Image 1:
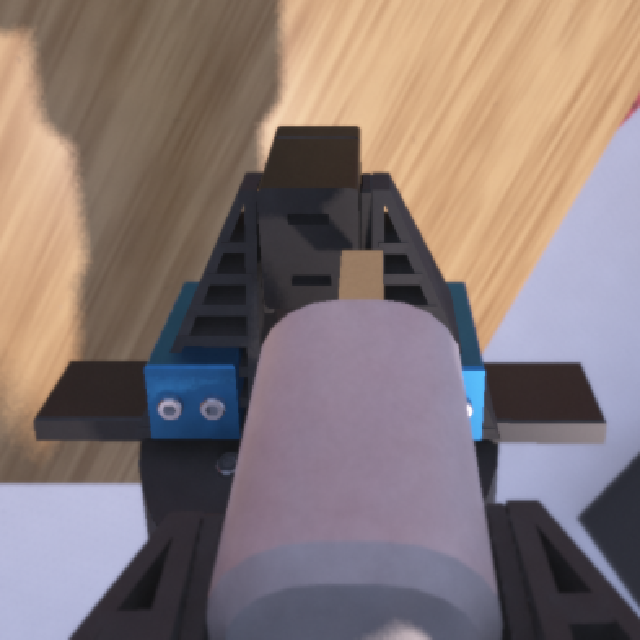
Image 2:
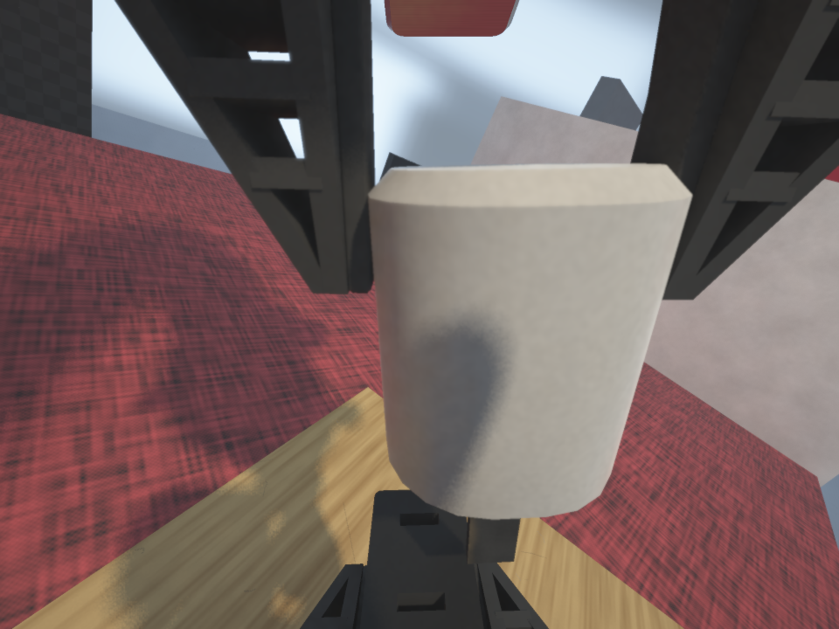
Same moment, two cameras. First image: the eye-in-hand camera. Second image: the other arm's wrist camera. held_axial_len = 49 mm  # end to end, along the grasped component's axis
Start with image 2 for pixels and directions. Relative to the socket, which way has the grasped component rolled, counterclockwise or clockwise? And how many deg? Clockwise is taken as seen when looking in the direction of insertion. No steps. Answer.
counterclockwise, 1°

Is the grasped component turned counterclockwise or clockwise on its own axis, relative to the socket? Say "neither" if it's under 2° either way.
neither

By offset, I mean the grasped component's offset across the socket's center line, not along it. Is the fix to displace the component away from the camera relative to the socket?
No

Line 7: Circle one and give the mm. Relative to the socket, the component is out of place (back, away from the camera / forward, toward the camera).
Back, away from the camera, 1.5 mm

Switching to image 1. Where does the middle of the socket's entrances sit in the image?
[309, 250]

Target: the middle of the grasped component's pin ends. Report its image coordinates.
[363, 286]

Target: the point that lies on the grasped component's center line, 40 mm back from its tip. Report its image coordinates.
[356, 558]

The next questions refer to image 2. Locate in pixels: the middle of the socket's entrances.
[420, 556]

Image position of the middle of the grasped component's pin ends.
[480, 514]

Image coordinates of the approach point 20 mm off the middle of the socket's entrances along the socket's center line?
[418, 466]

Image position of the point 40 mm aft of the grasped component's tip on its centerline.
[501, 260]

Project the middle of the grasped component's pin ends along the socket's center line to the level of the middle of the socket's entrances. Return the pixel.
[477, 552]

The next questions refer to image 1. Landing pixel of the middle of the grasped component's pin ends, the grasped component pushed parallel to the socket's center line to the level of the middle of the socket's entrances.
[363, 249]
